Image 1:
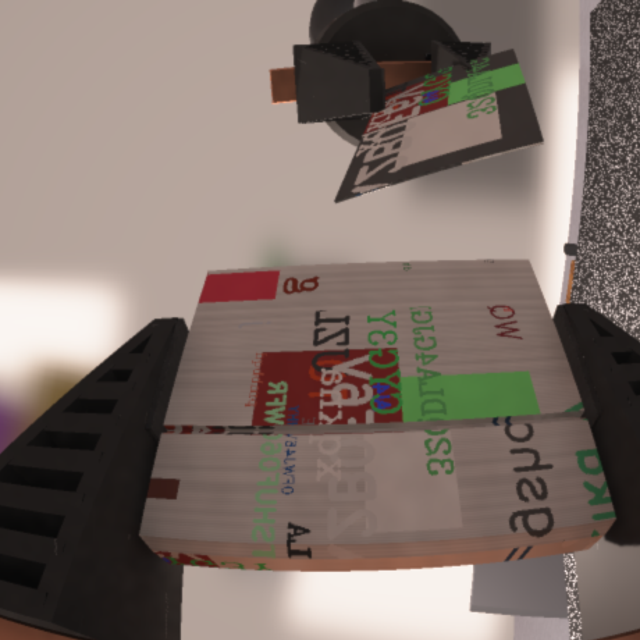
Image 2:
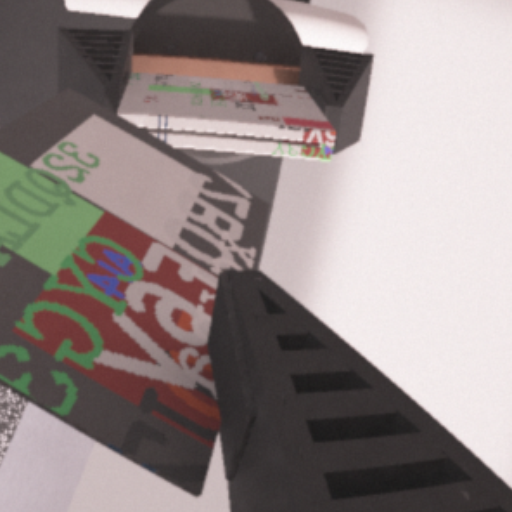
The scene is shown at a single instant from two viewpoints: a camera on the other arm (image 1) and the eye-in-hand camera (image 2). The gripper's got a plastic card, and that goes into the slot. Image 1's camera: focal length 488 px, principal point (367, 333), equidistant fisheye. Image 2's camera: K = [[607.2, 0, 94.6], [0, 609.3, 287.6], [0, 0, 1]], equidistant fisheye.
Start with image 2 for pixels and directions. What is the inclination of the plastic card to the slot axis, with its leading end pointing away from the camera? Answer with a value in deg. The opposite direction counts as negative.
2

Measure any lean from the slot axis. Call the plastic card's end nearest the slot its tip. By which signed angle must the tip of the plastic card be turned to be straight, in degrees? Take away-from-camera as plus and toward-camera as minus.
-2°
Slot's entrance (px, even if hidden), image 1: (369, 279)
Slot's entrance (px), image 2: (226, 135)
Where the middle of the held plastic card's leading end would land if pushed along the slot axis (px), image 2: (171, 109)

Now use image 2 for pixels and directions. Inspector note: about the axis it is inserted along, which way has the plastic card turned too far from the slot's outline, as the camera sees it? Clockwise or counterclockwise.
clockwise

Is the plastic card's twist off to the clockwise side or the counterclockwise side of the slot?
clockwise
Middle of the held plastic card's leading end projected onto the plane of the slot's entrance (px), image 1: (454, 250)

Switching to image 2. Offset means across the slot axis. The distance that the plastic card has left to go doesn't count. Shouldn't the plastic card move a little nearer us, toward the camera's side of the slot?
No
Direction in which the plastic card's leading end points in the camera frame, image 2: [0.33, -0.50, 0.80]
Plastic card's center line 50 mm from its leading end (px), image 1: (443, 100)
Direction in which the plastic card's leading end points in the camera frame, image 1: [-0.17, 0.73, -0.66]
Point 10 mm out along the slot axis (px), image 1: (368, 248)
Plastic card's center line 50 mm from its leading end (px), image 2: (98, 239)

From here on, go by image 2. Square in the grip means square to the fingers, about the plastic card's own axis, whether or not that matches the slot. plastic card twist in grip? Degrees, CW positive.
+26°

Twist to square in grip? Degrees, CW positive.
-26°
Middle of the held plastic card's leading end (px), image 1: (433, 172)

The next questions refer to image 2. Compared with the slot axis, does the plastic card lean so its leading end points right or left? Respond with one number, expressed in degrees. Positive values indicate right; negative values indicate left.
11
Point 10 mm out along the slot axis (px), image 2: (229, 147)
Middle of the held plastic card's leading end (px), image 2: (168, 145)

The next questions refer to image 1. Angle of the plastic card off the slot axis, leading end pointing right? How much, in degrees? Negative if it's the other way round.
-11
